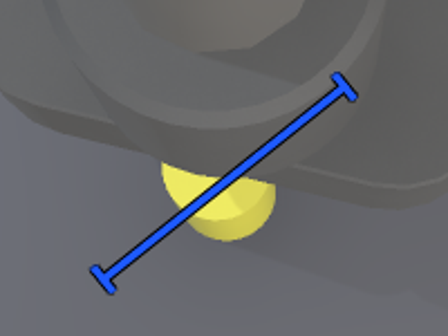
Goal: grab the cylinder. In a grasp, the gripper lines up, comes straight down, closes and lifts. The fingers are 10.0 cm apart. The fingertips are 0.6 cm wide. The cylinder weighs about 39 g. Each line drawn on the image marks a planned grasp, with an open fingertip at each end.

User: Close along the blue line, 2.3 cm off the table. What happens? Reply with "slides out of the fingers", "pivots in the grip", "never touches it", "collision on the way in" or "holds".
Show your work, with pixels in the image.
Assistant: Open fingertips: (103, 279) and (344, 86)
Way in: clear.
The fingers overlap it by 2.6 cm from their tips.
Width at the pads: 3.3 cm
Once gripped, the pads press on it head-on.
Weight: about 39 g
Center of mass: (221, 179), 0.1 cm horizontally from the middle of where it's gripped
The pads can hold that.
Answer: holds
